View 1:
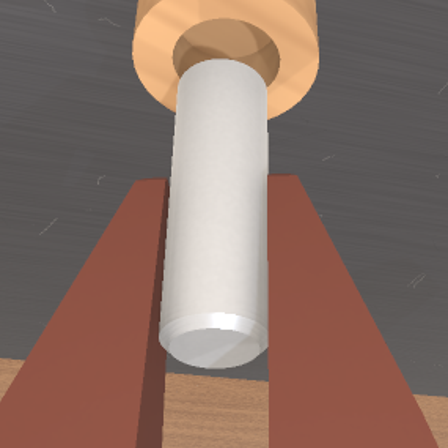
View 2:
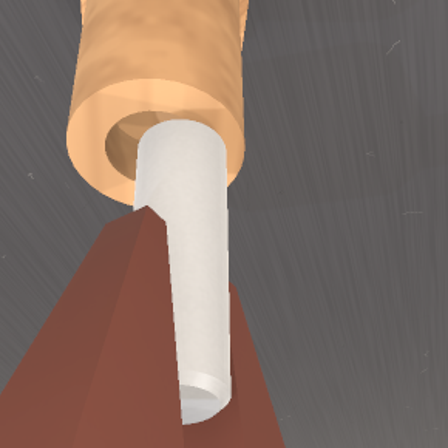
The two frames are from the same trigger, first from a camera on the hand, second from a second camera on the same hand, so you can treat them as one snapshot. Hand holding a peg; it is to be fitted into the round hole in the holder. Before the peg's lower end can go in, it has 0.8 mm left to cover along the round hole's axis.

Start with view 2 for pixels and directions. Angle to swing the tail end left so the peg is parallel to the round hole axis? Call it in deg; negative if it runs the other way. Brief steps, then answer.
Tip at [182, 147]
30 mm back along its center line: [178, 308]
If it were straight, that would be at [178, 308]
The difference has a component of 0.0 px left
At about 7.57 px/mm, that's 0.0 / 7.57 = 0.0 mm
Its tail end leans asin(0.0 / 30) = 0° that way
=> 0
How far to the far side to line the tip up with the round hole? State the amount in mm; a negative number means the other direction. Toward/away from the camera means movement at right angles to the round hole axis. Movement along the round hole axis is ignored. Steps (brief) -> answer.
View 2: tip at [182, 147], round hole at [156, 150]
View 1: tip at [222, 86], round hole at [226, 61]
Let g be the gap along the axis, d the offset away from view 2's camera, and s the offset to the right in view 2
s ≈ 4.0 mm
In view 2 it looks -0.8 mm out along the axis: 0.7 g + 0.71 d - 0.02 s = -0.8
In view 1 it looks 3.7 mm out along the axis: 0.68 g - 0.38 d + 0.63 s = 3.7
Solving: g = 0.8 mm, d = -1.8 mm
=> +1.8
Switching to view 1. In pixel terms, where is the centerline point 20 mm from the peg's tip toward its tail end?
[219, 190]
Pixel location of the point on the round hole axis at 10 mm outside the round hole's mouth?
[225, 111]
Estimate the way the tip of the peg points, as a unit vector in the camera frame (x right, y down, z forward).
[-0.03, -0.84, 0.55]
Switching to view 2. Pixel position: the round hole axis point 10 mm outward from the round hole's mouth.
[154, 198]
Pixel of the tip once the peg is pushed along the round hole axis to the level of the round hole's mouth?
[182, 143]
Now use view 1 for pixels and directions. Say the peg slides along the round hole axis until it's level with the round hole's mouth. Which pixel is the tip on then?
[222, 83]
